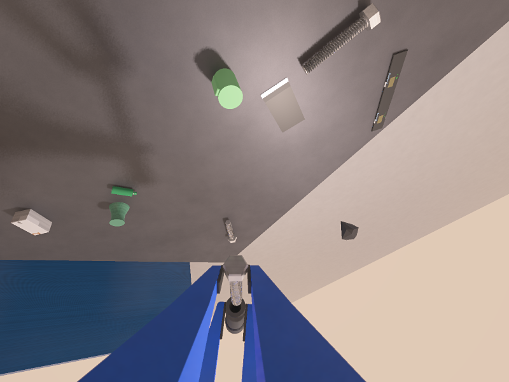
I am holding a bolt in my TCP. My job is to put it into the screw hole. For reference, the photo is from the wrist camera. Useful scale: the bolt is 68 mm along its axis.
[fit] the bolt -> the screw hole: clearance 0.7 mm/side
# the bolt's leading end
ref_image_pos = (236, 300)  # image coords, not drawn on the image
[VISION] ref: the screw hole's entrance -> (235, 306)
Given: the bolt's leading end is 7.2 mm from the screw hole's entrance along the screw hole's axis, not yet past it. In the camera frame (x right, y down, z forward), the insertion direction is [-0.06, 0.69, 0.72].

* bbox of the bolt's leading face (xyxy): [231, 294, 241, 305]
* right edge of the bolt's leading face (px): (241, 299)
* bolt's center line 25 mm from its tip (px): (236, 289)
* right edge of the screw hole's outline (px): (241, 305)
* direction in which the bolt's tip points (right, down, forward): [-0.05, 0.70, 0.71]
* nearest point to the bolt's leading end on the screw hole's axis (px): (235, 303)
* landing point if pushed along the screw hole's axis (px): (236, 302)

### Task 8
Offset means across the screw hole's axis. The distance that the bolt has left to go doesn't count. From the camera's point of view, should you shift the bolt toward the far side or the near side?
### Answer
The near side

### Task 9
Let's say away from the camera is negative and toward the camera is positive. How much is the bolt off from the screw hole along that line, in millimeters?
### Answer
-3.0 mm

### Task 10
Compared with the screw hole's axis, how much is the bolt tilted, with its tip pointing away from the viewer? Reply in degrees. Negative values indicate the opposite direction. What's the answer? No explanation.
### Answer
-1

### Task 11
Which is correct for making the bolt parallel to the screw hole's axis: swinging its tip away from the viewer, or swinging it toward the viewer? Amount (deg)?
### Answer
1° away
